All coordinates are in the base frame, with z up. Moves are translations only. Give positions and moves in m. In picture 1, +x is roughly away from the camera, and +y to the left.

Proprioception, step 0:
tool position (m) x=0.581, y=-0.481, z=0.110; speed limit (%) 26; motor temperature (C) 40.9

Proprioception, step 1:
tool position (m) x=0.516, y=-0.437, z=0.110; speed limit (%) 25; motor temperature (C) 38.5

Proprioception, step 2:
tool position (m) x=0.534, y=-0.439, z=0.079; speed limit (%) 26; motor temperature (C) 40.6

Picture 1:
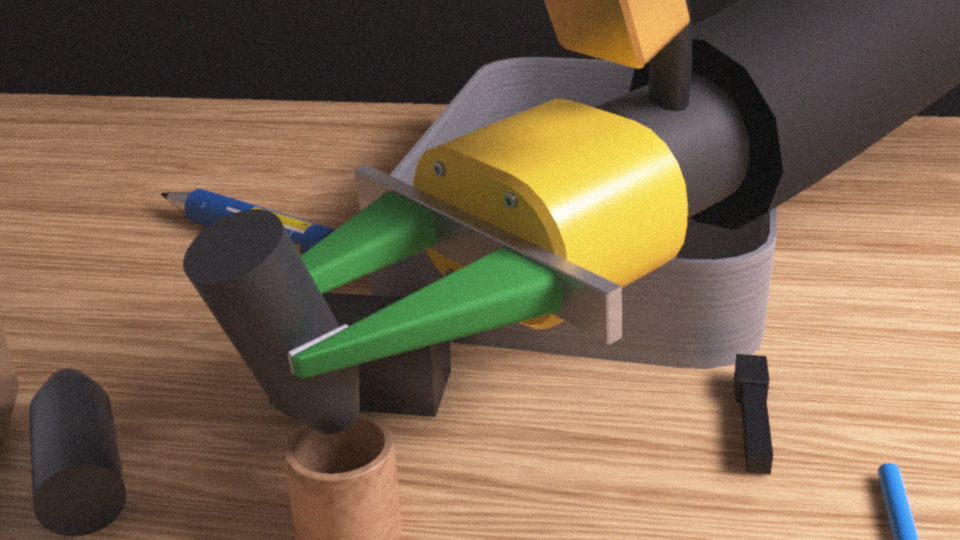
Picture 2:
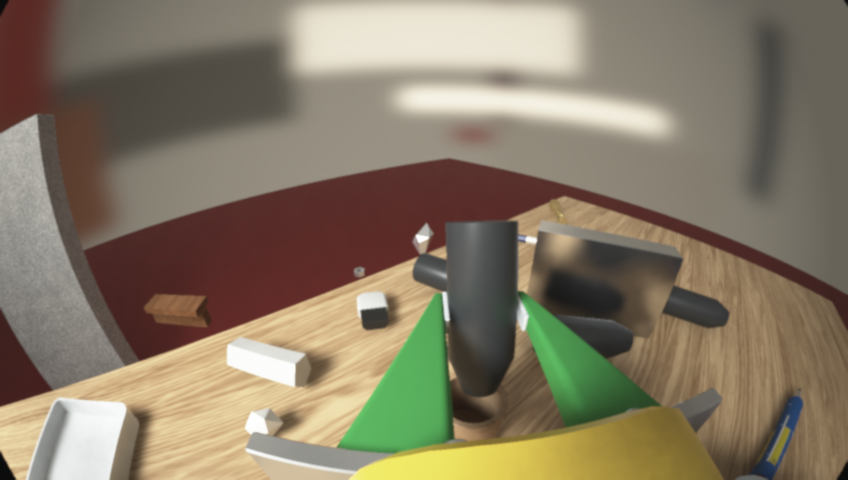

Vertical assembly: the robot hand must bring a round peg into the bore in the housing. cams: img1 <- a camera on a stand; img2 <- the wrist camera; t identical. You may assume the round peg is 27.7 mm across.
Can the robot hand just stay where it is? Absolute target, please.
x=0.534, y=-0.439, z=0.079
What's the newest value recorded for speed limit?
26%
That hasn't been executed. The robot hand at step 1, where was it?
x=0.516, y=-0.437, z=0.110
